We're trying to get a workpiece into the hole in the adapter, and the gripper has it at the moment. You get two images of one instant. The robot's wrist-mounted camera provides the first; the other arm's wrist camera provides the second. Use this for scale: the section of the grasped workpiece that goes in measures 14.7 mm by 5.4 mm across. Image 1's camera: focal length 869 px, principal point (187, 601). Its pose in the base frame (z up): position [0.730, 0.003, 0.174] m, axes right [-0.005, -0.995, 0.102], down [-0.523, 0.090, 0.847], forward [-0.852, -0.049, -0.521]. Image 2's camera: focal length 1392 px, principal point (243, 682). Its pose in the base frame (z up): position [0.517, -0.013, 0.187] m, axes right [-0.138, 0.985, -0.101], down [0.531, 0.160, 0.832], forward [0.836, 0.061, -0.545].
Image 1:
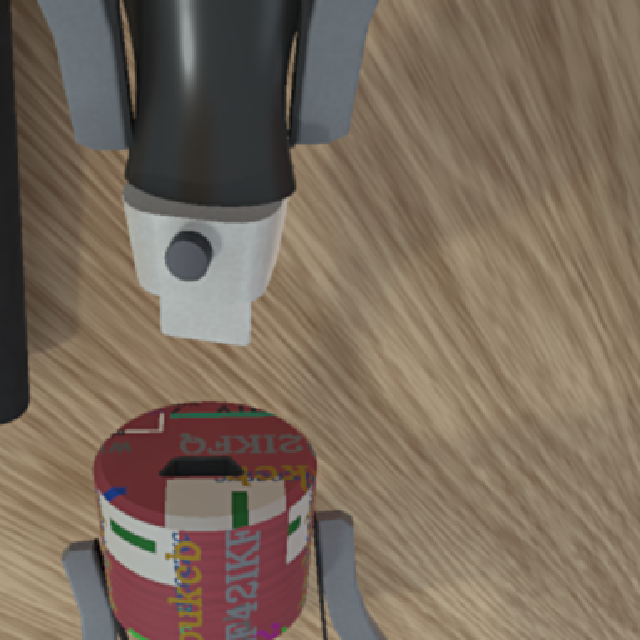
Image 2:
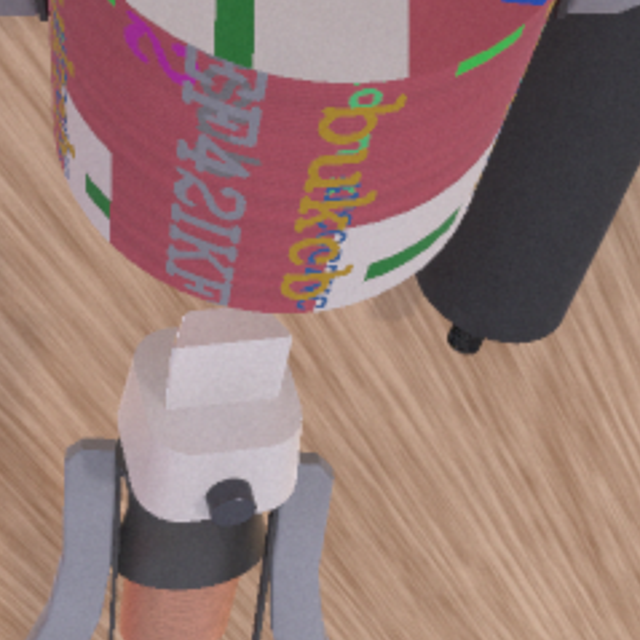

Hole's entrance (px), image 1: (201, 466)
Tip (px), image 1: (208, 331)
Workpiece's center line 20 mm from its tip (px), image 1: (209, 212)
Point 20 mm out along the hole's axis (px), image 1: (199, 367)
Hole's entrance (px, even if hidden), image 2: (271, 168)
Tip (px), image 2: (229, 325)
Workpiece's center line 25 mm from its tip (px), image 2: (206, 447)
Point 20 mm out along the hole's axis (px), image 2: (249, 281)
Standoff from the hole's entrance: 27.2 mm
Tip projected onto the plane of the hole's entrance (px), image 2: (255, 179)
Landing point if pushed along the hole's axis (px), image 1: (210, 470)

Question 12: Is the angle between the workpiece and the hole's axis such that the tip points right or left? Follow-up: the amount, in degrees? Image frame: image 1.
1° left

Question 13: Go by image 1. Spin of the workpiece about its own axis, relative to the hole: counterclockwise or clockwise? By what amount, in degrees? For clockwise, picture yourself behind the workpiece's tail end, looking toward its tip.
13° clockwise

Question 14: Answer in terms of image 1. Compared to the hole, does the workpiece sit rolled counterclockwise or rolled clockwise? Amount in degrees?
13° clockwise

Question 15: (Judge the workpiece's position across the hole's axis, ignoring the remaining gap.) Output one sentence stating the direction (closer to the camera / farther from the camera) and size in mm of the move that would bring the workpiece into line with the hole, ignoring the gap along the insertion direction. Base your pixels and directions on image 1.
Move it 1.4 mm farther from the camera.

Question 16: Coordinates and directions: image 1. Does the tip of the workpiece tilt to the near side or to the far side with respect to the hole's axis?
Far side

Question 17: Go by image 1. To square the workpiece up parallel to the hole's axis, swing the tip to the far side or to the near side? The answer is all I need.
Near side

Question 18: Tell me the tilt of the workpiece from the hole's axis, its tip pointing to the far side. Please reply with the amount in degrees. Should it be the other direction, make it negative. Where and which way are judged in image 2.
+9

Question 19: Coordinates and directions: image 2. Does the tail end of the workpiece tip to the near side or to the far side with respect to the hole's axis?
Near side
